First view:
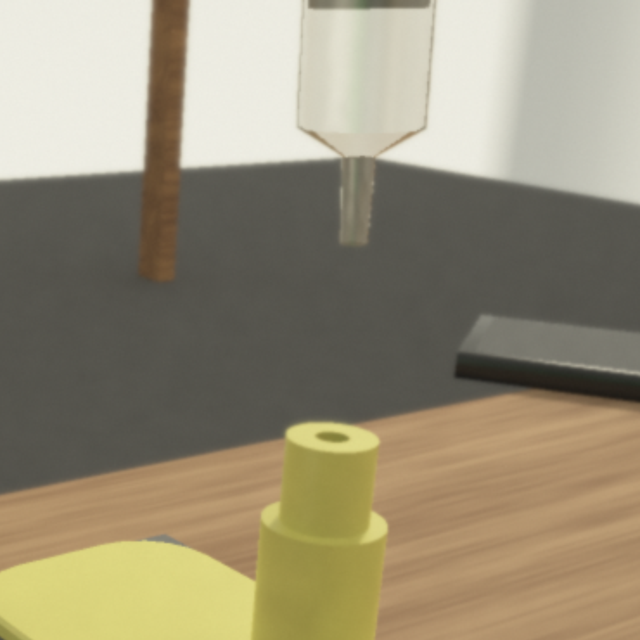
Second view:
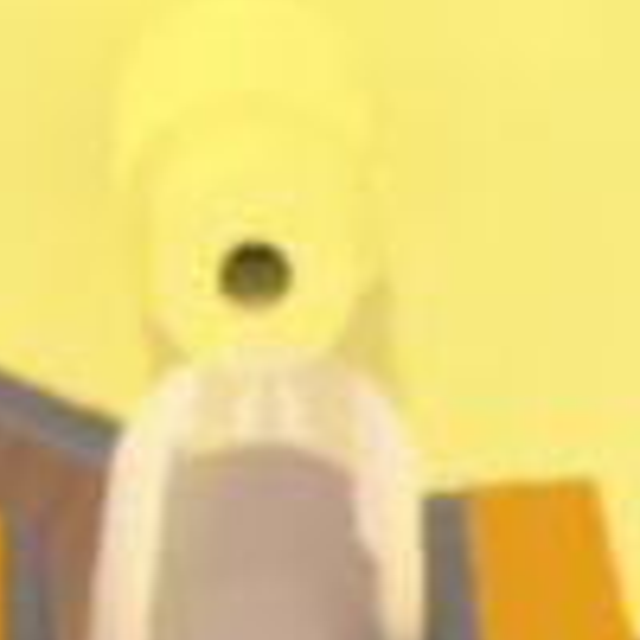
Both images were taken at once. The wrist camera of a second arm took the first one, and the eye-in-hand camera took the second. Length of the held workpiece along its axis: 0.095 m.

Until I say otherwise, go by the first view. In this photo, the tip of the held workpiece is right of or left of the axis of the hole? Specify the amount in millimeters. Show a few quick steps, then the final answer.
Tip at (353, 243), hole at (332, 437)
Gap along the axis ≈ 21.8 mm
Pushed straight in, it lands at (333, 437)
Its miss has a component of 1.3 px right
Scale that way ≈ 9.09 px/mm
Offset = 1.3 / 9.09 = 0.1 mm
=> right, 0.1 mm
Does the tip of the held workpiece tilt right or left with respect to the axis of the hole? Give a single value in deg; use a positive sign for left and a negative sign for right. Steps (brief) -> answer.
Tip at (353, 243)
20 mm back along its center line: (365, 48)
If it were straight, that would be at (373, 48)
The difference has a component of 7.7 px left
At about 10.02 px/mm, that's 7.7 / 10.02 = 0.8 mm
Its rear end leans asin(0.8 / 20) = 2° that way, so its tip points right
=> -2
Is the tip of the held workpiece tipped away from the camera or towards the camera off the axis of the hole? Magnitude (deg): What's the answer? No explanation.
towards, 1°
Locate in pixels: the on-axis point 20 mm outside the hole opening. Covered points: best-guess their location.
(350, 260)
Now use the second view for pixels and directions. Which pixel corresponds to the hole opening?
(255, 277)
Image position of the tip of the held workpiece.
(269, 405)
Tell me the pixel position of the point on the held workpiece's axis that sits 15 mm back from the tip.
(264, 512)
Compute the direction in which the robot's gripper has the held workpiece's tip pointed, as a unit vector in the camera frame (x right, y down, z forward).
[0.05, -0.37, 0.93]
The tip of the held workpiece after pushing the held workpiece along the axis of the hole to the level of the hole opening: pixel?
(257, 275)
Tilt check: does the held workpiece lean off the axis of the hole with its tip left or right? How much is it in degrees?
right, 2°
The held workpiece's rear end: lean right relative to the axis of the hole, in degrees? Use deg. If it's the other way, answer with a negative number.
-2
